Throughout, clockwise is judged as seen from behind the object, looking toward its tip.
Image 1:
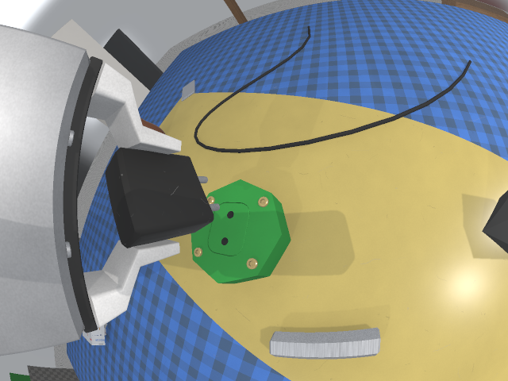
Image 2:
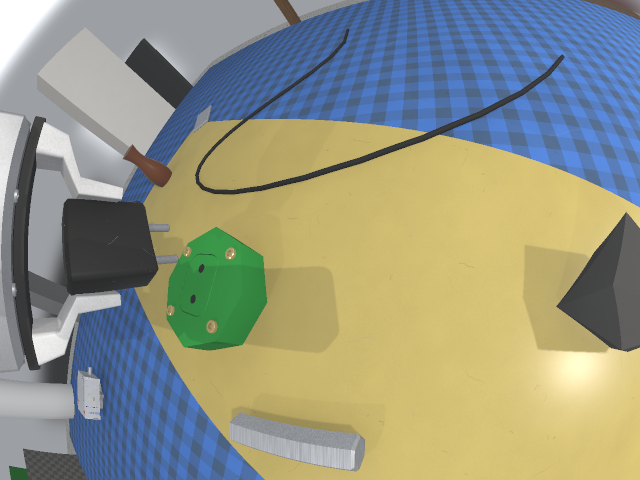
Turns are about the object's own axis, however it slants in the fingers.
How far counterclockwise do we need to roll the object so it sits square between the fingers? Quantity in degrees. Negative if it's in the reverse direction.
-29
